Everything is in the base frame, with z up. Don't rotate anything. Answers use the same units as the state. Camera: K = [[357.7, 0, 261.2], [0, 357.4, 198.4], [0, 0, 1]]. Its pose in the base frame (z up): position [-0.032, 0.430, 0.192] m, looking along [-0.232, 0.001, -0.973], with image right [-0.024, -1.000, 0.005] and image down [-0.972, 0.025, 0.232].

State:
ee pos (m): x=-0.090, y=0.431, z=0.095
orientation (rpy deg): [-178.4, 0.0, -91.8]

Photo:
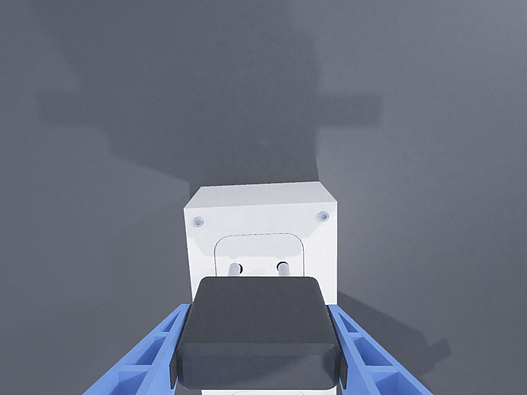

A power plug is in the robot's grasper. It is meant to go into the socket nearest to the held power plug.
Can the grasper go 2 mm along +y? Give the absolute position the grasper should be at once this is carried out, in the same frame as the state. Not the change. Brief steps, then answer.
Now at x=-0.090, y=0.431, z=0.095
Move by x=0.000, y=0.002, z=0.000
x: -0.090 + 0.000 = -0.090
y: 0.431 + 0.002 = 0.433
z: 0.095 + 0.000 = 0.095
Final answer: x=-0.090, y=0.433, z=0.095

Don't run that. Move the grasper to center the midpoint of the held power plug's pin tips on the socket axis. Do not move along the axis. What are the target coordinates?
x=-0.094, y=0.431, z=0.095
